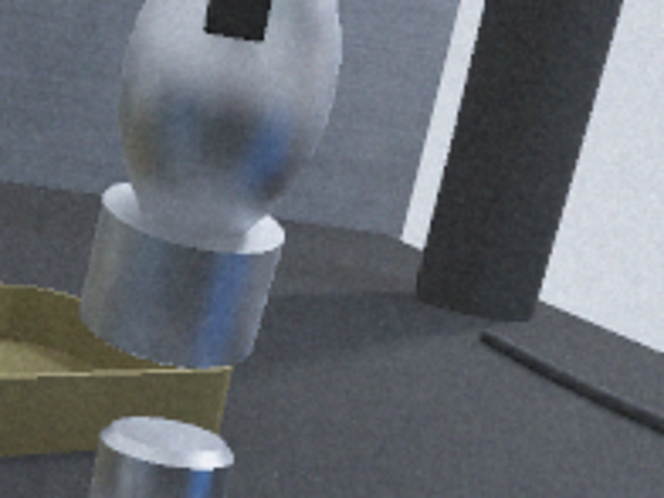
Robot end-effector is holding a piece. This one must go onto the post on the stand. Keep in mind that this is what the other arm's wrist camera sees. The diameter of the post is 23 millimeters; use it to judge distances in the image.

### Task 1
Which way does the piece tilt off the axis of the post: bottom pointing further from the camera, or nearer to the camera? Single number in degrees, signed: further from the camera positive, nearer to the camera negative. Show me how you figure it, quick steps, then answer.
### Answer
If it were straight, the piece would be seen about 79° from end-on
It's seen about 68° from end-on
Its tail end leans 79 - 68 = 11° nearer to the camera, so its bottom points further from the camera
Answer: 11
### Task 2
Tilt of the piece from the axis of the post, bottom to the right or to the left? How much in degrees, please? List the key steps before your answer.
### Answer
Bottom at x=165, y=328
30 mm back along its center line: x=210, y=151
If it were straight, that would be at x=200, y=142
The difference has a component of 11.0 px to the right
At about 6.39 px/mm, that's 11.0 / 6.39 = 1.7 mm
Its tail end leans asin(1.7 / 30) = 3° that way, so its bottom points to the left
Answer: left, 3°
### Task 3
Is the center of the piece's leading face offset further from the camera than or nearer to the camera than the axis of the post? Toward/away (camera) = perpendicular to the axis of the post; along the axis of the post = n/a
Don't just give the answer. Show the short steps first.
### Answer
Bottom at x=165, y=328, post at x=169, y=434
Gap along the axis ≈ 16.6 mm
Pushed straight on, it lands at x=147, y=423
Its miss has a component of 6.9 px further from the camera
Scale that way ≈ 1.53 px/mm
Offset = 6.9 / 1.53 = 4.5 mm
Answer: further
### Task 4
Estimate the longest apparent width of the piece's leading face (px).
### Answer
177 px
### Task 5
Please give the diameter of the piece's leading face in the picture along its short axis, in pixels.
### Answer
69 px
